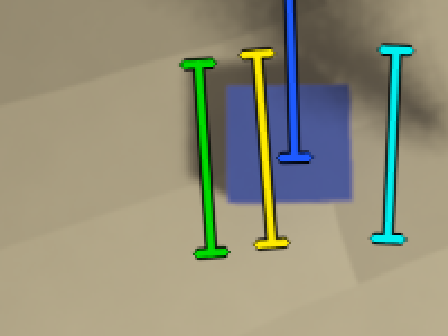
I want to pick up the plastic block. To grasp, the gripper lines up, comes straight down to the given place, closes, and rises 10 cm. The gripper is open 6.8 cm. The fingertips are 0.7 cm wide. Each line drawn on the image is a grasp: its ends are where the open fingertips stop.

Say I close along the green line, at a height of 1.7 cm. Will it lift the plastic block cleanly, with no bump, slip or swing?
No.
